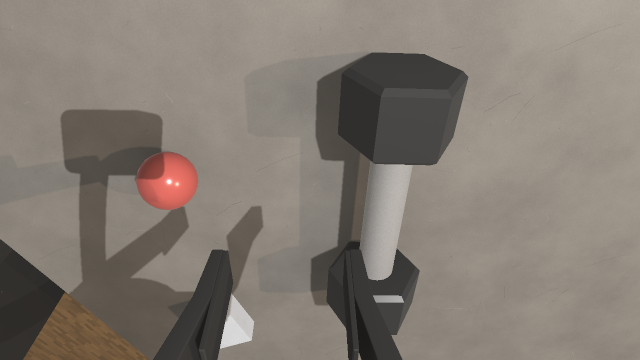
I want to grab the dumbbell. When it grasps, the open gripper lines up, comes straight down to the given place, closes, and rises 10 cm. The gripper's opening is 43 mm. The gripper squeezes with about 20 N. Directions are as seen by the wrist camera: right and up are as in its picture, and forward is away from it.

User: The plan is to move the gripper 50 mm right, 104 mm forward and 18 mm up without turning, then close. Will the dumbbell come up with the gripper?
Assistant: Yes
